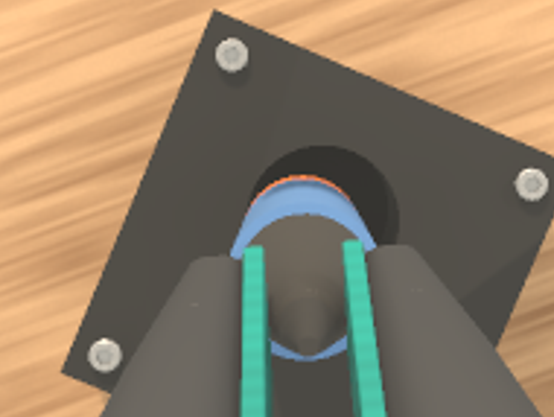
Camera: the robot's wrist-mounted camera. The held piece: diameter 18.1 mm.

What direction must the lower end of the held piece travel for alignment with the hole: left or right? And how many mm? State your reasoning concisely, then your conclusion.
Leading end at (302, 233), hole at (322, 222)
Gap along the axis ≈ 5.7 mm
Pushed straight in, it lands at (302, 230)
Its miss has a component of 20.6 px left
Scale that way ≈ 6.34 px/mm
Offset = 20.6 / 6.34 = 3.2 mm
Answer: Right, 3.2 mm
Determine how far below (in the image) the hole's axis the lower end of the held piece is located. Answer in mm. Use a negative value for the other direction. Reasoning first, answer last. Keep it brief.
Leading end at (302, 233), hole at (322, 222)
Gap along the axis ≈ 5.7 mm
Pushed straight in, it lands at (302, 230)
Its miss has a component of 8.0 px down in the image
Scale that way ≈ 6.31 px/mm
Offset = 8.0 / 6.31 = 1.3 mm
Answer: 1.3
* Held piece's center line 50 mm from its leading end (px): (304, 273)
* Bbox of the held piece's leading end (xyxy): [249, 181, 354, 285]
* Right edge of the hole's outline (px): (399, 222)
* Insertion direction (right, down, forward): [-0.05, -0.07, 1.00]
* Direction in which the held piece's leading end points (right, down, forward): [-0.04, -0.07, 1.00]
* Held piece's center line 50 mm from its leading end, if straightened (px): (304, 274)
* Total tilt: 0 degrees
